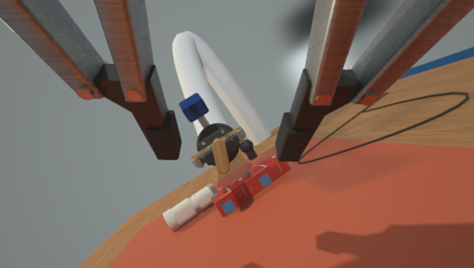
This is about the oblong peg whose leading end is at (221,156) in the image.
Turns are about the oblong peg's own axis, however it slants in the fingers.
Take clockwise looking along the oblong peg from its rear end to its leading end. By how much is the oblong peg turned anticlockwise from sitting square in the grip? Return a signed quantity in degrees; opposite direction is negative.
21
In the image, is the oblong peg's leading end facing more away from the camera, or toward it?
Toward
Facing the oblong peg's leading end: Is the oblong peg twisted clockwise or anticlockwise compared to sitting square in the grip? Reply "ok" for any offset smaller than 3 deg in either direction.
Clockwise
